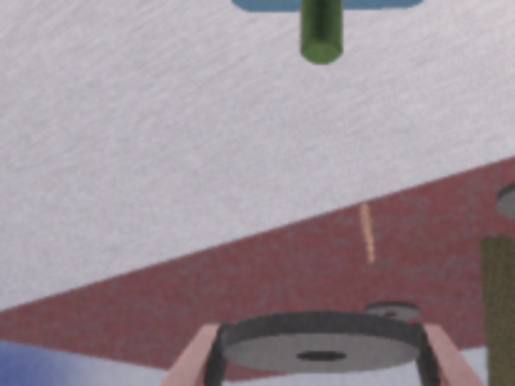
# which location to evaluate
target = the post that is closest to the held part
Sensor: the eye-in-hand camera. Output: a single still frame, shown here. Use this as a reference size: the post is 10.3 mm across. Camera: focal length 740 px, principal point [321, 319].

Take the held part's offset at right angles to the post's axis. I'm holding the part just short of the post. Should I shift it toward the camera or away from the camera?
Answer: I should shift it away from the camera.
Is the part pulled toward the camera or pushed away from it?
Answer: pulled
